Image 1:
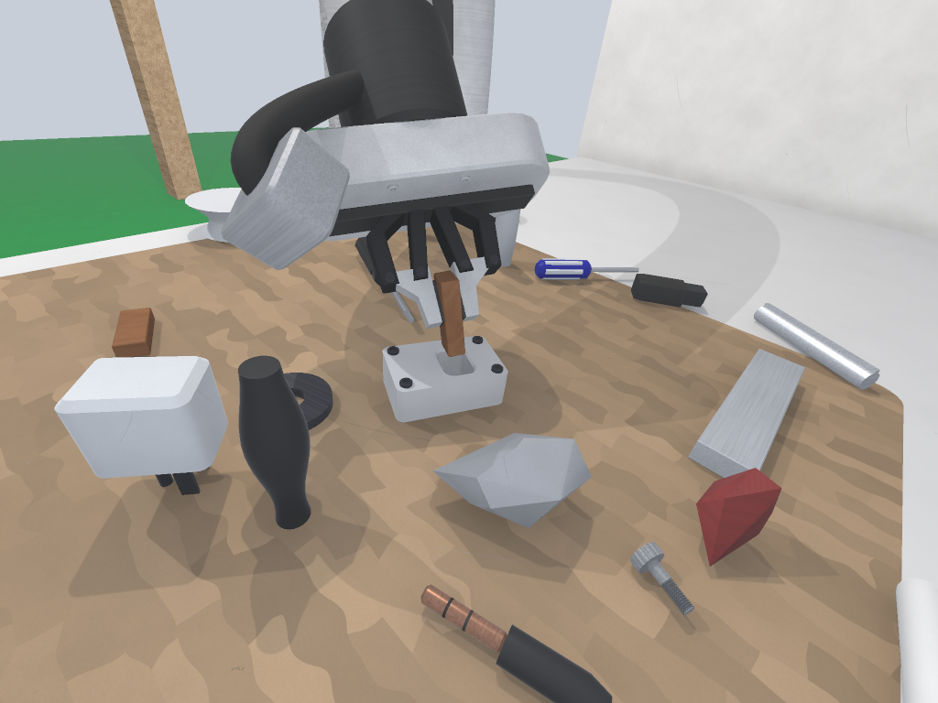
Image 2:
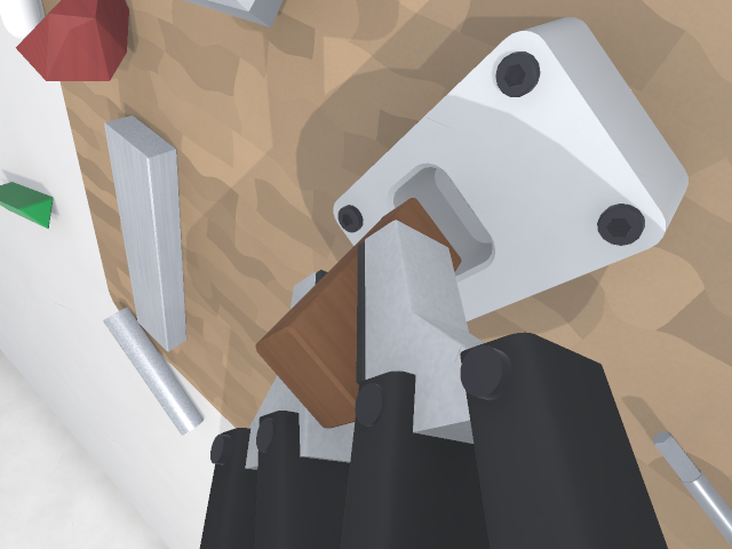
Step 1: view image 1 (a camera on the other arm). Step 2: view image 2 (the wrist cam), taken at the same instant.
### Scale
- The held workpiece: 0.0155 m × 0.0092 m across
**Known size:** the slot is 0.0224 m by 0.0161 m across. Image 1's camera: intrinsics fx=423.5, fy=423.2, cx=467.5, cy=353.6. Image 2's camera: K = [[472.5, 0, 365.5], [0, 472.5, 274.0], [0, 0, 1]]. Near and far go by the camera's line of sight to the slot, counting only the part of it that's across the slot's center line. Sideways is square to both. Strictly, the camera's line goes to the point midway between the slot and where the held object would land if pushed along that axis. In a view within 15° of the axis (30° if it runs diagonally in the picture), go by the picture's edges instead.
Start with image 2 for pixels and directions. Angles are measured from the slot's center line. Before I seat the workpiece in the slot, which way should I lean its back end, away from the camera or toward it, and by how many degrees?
Away from the camera, by 7 degrees.
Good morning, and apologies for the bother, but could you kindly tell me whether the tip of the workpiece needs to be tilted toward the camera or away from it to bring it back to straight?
Toward
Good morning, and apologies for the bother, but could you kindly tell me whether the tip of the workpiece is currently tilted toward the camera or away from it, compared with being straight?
Away
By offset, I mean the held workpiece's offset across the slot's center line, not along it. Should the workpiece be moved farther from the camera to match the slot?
Yes
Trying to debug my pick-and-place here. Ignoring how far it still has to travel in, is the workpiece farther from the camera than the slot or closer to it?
Closer
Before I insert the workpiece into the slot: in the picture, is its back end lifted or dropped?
Dropped
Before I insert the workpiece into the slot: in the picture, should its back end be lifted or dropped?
Lifted
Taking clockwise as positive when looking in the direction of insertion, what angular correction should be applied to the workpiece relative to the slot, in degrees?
-3°
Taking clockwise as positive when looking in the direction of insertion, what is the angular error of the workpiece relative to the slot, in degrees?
3°
